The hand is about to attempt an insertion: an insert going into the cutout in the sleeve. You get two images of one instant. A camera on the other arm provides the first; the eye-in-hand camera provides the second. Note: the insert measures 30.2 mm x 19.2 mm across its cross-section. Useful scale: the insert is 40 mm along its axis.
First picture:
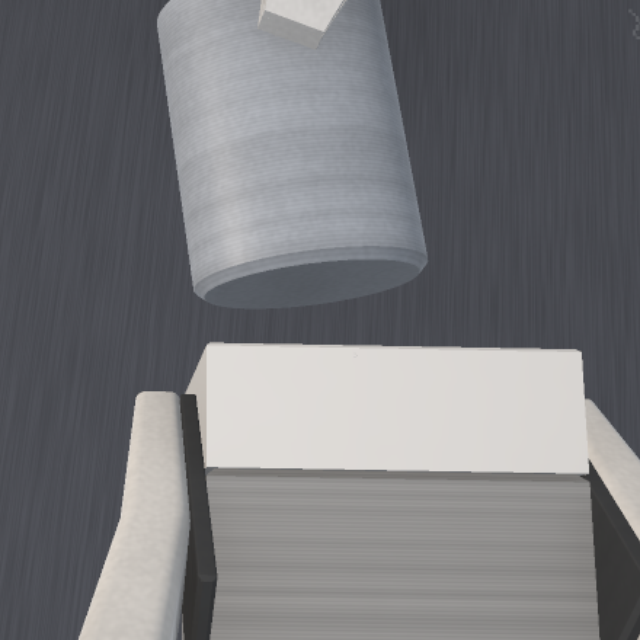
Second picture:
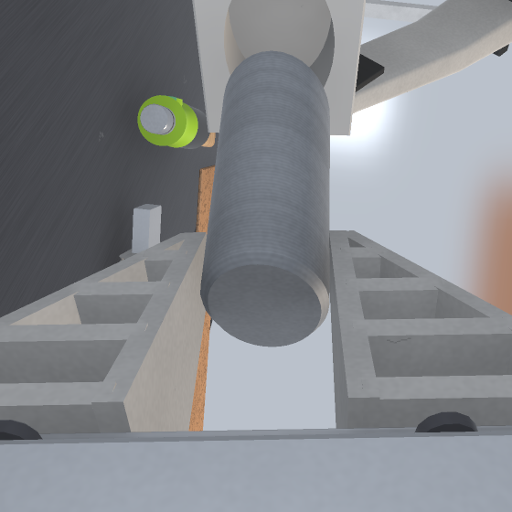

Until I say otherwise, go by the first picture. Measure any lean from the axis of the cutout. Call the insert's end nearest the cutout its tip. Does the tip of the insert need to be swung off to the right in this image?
No.
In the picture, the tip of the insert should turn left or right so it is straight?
left
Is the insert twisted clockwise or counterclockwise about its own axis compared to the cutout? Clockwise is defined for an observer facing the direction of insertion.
counterclockwise
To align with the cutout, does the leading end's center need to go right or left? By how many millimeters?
right, 5 mm
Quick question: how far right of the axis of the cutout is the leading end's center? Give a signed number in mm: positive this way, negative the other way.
-5
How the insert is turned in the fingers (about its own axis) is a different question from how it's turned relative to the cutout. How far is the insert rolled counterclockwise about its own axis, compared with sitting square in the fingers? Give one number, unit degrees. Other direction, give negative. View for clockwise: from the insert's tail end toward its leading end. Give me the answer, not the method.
0
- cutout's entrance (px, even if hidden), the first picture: [358, 375]
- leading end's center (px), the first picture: [311, 285]
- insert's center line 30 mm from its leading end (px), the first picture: [277, 71]
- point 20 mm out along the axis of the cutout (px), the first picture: [354, 223]
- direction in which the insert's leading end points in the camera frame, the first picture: [0.11, 0.98, -0.19]
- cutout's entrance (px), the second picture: [279, 49]
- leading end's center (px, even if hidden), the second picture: [277, 113]
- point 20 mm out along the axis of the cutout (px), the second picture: [277, 118]
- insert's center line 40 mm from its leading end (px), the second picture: [265, 310]
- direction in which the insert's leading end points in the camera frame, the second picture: [0.01, -0.87, 0.50]
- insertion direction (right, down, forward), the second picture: [-0.02, -0.80, 0.60]
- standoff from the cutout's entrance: 12 mm
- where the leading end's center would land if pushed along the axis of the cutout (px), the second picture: [278, 74]
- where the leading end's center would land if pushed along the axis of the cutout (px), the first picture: [313, 375]
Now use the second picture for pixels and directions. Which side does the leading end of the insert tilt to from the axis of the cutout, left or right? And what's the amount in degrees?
right, 1°
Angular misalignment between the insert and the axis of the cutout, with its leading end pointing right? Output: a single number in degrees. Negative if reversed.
1
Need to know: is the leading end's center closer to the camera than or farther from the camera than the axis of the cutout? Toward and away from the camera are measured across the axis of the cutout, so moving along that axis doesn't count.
farther
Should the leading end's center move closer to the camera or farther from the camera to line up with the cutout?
closer
